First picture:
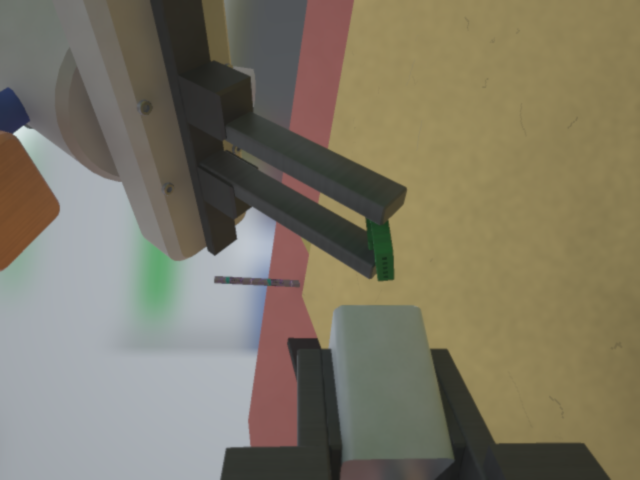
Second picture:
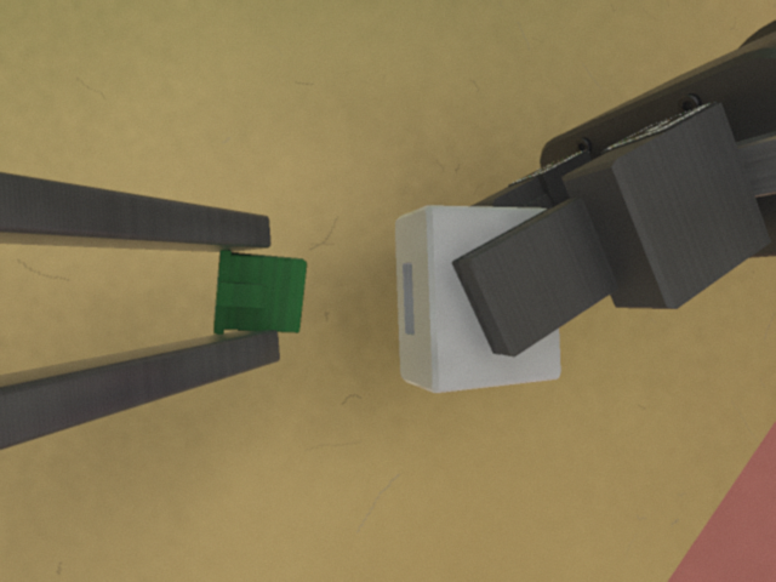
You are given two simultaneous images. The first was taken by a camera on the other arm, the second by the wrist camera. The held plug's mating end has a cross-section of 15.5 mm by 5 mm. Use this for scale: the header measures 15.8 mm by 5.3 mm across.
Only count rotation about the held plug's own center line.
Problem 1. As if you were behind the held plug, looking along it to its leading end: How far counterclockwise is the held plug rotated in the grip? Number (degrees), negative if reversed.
-12
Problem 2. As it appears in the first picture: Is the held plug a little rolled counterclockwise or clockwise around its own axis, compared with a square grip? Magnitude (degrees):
Counterclockwise, 12°
